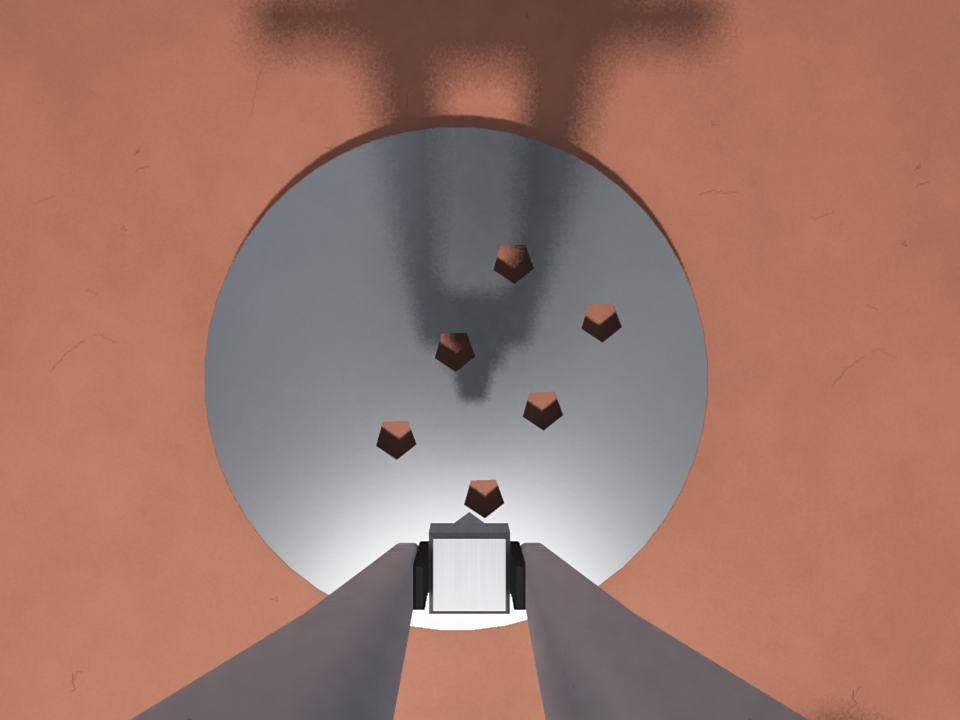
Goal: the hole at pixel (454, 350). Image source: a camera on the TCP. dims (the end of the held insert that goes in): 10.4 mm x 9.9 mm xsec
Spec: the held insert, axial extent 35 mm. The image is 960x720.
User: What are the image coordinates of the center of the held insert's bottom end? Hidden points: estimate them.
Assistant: [469, 535]

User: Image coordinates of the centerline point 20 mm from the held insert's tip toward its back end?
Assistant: [469, 556]

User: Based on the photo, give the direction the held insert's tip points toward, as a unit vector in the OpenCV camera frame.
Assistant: [0.00, 0.00, 1.00]

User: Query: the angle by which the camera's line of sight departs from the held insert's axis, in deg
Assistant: 12.0

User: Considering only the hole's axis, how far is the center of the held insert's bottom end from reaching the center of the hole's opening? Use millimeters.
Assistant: Can't tell exactly from nearly end-on: probably 41 to 67 mm. A look from the side would settle it.

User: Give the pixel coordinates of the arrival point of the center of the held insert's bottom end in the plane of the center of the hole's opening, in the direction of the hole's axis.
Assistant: [469, 492]

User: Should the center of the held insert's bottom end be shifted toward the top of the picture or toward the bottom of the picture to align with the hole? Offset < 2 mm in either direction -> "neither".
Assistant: Up

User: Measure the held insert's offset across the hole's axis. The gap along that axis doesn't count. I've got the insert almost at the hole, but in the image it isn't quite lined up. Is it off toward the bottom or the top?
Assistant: bottom
